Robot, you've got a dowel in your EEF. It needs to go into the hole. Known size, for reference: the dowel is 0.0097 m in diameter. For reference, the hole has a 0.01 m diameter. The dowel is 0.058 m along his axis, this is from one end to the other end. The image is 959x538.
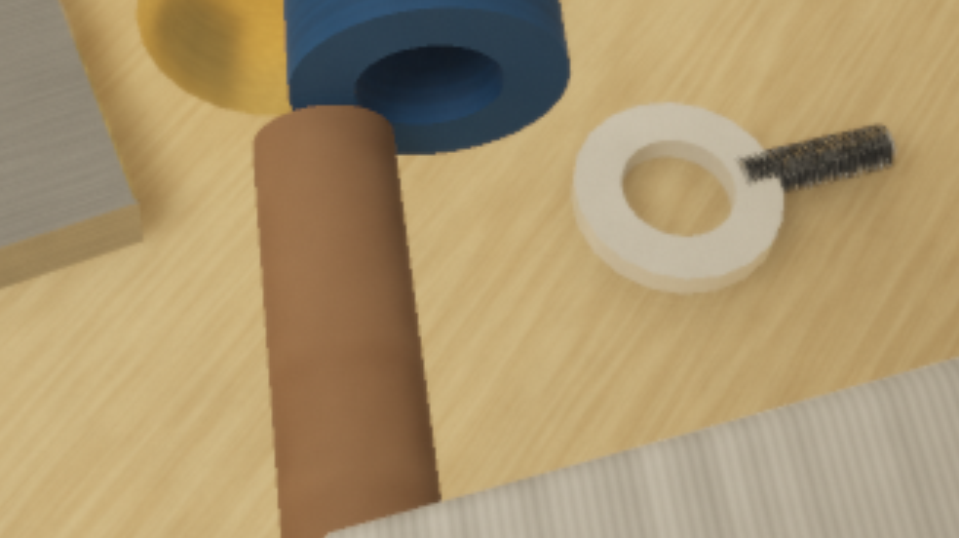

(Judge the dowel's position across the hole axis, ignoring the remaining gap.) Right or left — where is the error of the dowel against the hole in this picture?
Left
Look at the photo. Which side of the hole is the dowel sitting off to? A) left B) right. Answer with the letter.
A
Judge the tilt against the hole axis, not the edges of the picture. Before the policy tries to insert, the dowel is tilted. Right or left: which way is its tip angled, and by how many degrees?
Left, 2 degrees
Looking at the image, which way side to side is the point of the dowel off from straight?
Left
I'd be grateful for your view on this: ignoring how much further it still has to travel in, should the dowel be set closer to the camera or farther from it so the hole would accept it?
closer
